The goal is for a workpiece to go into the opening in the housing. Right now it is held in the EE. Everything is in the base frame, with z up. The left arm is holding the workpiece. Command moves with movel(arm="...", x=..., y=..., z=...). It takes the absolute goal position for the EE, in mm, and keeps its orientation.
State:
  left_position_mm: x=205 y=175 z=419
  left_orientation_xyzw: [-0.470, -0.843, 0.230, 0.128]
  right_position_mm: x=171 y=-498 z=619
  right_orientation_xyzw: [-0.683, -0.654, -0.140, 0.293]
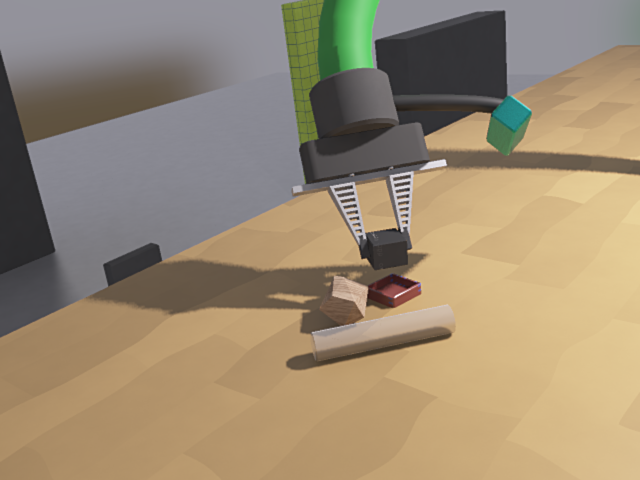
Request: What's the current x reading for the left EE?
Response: 205
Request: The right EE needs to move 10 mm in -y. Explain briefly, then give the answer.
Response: Now at x=171 y=-498 z=619
Move by x=0 y=-10 z=0
x: 171 + 0 = 171
y: -498 - 10 = -508
z: 619 + 0 = 619
Answer: movel(arm="right", x=171, y=-508, z=619)
